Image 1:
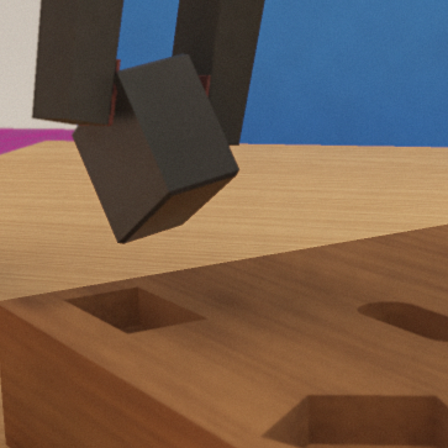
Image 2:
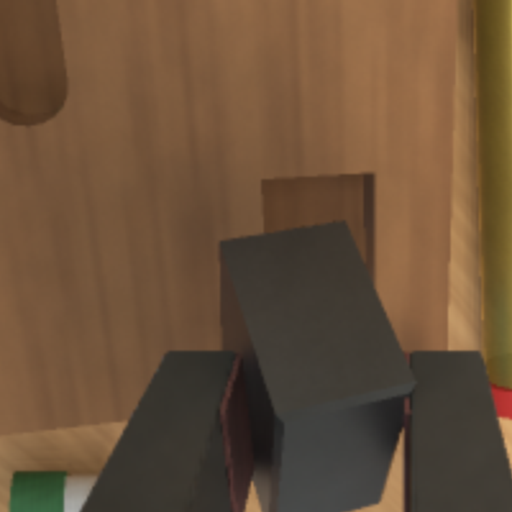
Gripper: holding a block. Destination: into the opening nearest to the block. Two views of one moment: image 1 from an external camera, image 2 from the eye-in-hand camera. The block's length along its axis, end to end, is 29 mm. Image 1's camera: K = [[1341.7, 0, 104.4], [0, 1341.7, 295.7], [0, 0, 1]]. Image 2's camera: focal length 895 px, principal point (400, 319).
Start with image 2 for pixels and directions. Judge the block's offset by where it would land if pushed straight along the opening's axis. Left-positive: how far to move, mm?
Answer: -8.4 mm

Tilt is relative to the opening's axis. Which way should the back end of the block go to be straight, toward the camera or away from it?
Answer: Toward the camera, by 31°.

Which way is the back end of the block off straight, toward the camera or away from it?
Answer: Away from the camera, by 31°.

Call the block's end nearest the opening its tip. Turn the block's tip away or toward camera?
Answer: away

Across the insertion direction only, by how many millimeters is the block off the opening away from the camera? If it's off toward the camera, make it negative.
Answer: -7.2 mm

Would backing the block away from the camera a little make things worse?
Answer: No
